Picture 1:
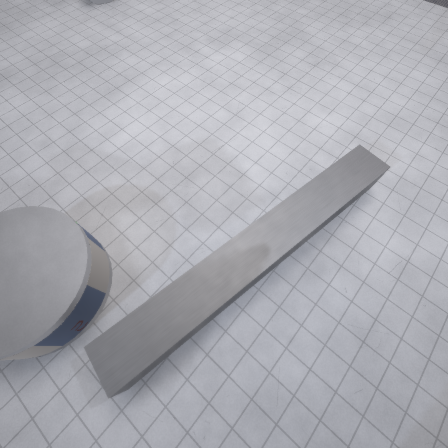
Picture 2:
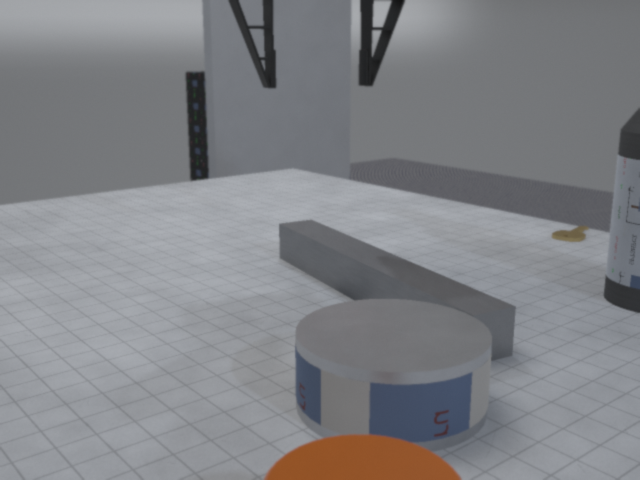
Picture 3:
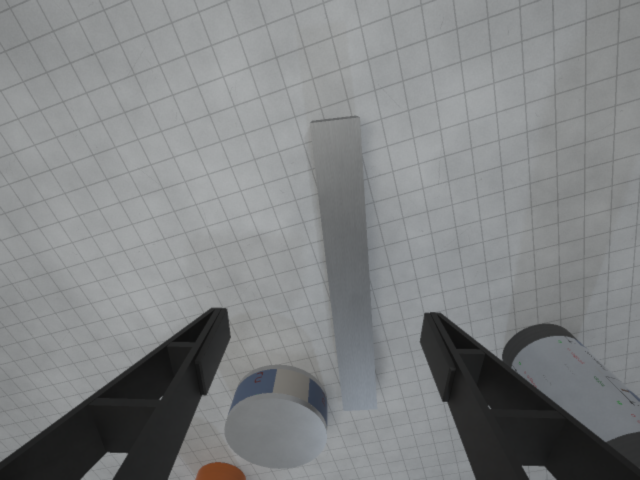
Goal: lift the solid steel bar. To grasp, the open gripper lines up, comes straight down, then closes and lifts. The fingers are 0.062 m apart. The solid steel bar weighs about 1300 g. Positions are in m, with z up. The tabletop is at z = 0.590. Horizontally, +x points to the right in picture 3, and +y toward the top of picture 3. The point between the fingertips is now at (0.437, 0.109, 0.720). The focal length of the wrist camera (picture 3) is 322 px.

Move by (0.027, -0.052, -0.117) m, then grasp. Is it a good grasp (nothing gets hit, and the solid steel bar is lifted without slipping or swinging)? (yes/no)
yes

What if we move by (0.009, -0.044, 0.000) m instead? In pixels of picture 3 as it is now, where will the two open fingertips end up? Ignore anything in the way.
(264, 418) and (430, 423)

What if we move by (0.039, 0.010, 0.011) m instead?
(352, 321) and (579, 326)

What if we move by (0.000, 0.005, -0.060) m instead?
(263, 237) and (390, 239)
